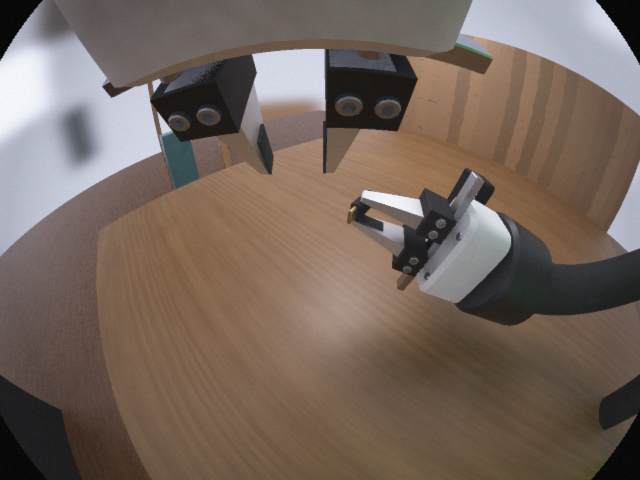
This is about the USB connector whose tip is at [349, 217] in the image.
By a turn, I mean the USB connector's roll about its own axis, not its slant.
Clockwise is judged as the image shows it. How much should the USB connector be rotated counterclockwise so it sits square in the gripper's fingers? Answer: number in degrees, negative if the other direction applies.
-13

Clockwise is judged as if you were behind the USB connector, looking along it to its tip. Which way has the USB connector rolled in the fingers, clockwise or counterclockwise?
Clockwise

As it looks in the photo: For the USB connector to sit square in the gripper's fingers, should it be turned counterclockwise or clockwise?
Clockwise
